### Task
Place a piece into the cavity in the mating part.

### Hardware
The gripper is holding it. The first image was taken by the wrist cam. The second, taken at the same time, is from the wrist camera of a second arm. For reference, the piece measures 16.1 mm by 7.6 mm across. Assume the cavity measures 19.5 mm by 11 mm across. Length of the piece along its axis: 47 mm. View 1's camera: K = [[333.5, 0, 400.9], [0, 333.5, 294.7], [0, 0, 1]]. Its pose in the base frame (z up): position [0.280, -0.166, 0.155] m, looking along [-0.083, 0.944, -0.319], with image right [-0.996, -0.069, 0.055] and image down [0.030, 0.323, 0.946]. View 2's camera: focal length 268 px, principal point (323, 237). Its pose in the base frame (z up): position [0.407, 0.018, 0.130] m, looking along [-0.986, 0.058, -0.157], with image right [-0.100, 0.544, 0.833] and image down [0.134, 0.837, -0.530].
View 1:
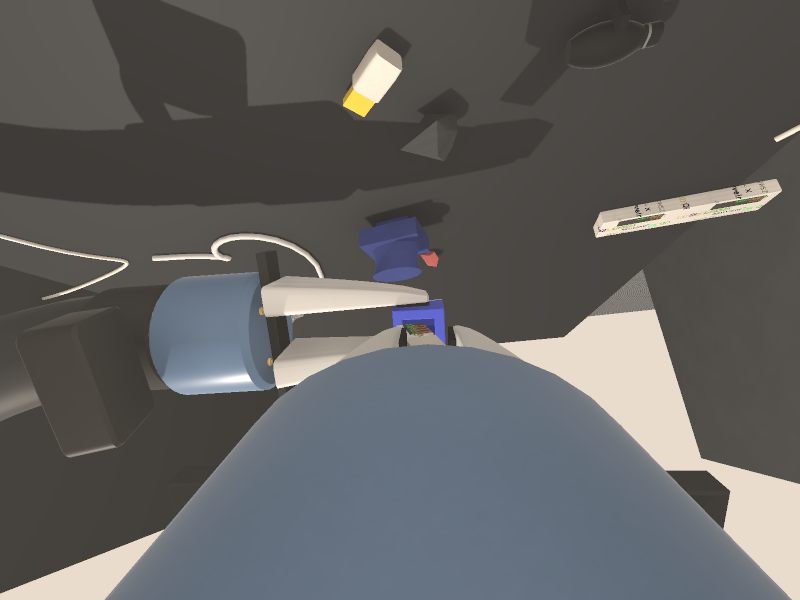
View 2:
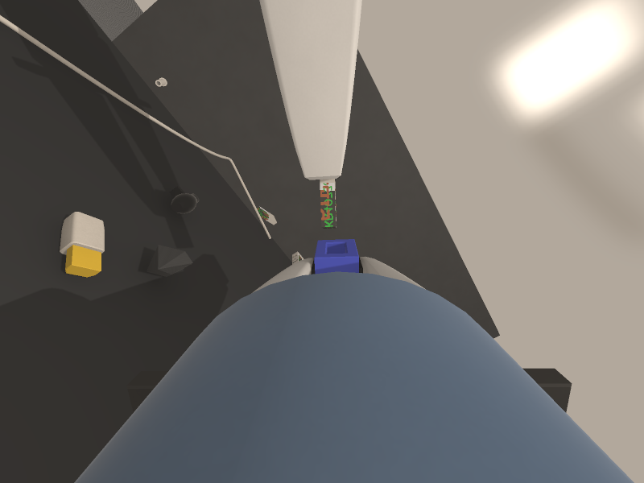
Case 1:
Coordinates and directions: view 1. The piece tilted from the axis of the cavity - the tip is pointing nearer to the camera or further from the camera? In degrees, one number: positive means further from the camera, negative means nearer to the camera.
2.7
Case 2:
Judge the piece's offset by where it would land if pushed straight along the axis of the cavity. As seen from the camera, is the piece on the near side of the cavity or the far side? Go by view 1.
near
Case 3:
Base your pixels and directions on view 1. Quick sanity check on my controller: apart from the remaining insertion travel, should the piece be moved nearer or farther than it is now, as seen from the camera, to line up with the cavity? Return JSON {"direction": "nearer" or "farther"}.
{"direction": "farther"}
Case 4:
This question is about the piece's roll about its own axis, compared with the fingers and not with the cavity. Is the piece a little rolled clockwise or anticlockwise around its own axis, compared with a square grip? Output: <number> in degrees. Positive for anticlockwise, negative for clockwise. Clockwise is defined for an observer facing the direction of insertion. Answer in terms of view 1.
0.1
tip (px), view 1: (409, 330)
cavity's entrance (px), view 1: (419, 328)
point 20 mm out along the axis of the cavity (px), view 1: (418, 339)
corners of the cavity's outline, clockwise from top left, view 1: (402, 320), (434, 318), (435, 335), (404, 337)
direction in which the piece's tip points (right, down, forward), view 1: [-0.22, -0.19, 0.96]
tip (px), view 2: (329, 227)
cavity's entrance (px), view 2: (336, 247)
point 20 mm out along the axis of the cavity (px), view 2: (335, 213)
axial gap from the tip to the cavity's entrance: 13 mm
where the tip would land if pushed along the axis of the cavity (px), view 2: (330, 250)
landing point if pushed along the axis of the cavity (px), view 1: (410, 323)
